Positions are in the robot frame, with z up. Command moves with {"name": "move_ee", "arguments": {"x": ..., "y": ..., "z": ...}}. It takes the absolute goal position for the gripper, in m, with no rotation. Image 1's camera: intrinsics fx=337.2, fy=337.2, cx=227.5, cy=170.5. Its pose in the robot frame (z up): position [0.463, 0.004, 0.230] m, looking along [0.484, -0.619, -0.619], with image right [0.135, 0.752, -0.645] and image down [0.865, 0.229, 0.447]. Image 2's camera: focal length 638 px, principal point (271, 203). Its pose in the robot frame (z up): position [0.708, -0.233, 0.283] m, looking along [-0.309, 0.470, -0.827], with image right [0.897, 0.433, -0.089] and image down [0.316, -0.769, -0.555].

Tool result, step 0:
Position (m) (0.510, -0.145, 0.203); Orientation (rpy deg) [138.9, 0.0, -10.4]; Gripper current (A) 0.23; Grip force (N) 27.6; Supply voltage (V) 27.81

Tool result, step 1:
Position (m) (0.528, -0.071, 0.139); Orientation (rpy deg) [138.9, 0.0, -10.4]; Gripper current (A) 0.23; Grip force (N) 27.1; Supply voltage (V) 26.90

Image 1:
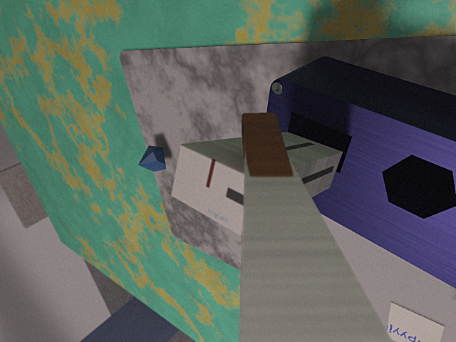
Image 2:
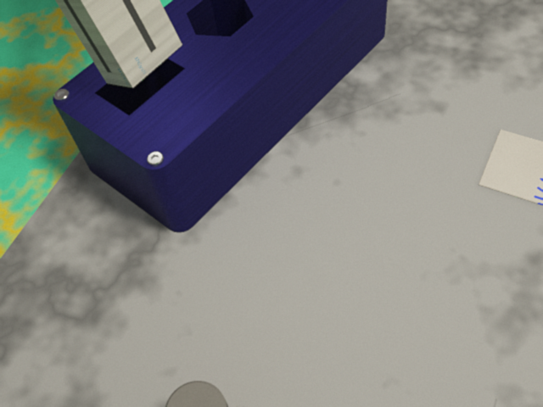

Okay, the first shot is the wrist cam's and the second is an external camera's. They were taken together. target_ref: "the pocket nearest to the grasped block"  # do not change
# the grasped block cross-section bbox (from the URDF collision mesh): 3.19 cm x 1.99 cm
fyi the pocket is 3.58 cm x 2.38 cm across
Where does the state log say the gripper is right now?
(0.528, -0.071, 0.139)

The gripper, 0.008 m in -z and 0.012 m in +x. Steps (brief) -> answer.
Now at (0.528, -0.071, 0.139)
Move by (0.012, 0.000, -0.008)
x: 0.528 + 0.012 = 0.540
y: -0.071 + 0.000 = -0.071
z: 0.139 - 0.008 = 0.131
Final answer: {"name": "move_ee", "arguments": {"x": 0.540, "y": -0.071, "z": 0.131}}

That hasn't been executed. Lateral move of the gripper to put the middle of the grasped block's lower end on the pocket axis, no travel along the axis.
{"name": "move_ee", "arguments": {"x": 0.523, "y": -0.072, "z": 0.139}}
